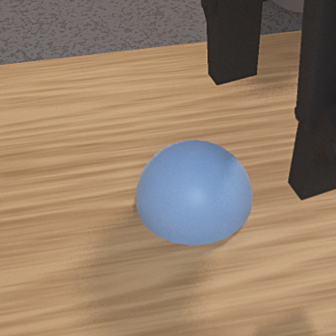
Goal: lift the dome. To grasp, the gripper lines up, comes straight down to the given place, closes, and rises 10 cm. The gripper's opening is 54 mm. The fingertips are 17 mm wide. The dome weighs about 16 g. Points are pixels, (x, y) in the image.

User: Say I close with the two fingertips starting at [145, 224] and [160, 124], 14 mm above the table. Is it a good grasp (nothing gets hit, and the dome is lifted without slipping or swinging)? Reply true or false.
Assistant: false
